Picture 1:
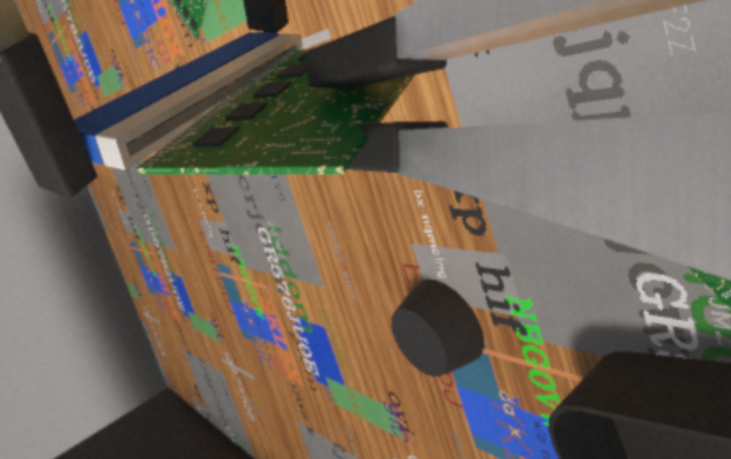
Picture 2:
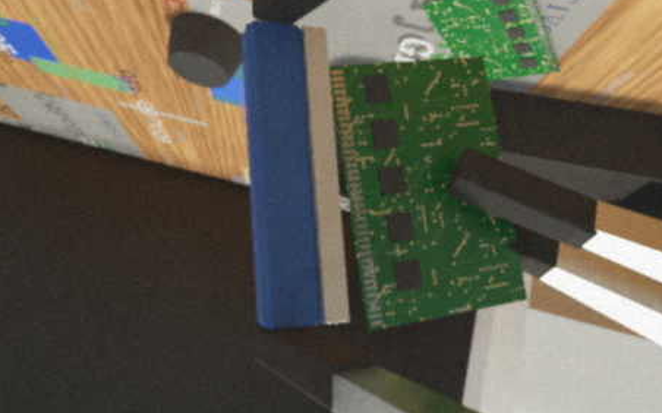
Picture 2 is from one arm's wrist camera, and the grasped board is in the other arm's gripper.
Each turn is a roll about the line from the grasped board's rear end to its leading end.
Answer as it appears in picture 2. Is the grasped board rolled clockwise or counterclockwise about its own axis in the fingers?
Clockwise
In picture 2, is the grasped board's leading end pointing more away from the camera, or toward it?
Toward
